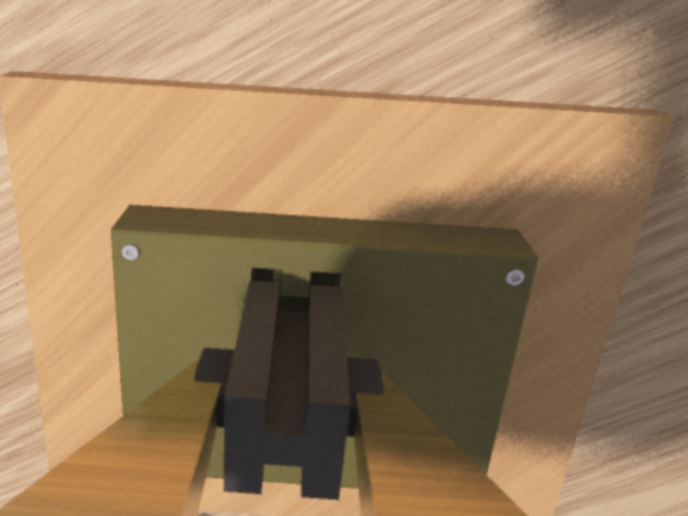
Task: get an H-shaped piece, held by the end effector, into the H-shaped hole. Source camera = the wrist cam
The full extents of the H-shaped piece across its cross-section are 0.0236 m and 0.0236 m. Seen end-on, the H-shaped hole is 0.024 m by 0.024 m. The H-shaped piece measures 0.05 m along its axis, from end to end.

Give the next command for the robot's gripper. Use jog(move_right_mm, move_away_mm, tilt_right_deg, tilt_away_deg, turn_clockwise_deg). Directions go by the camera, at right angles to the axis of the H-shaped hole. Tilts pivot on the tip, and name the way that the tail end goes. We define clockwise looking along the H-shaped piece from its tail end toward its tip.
jog(0.0, 0.0, 0, 0, 0)
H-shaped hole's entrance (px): [293, 309]
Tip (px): [292, 324]
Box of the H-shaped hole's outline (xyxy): [248, 267, 341, 349]
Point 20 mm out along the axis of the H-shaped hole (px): [290, 348]
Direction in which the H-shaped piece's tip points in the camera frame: [0.05, -0.43, 0.90]
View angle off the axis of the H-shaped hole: 28°
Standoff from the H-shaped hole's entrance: 7.9 mm
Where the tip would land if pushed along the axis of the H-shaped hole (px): [293, 309]
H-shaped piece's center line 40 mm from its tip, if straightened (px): [286, 419]
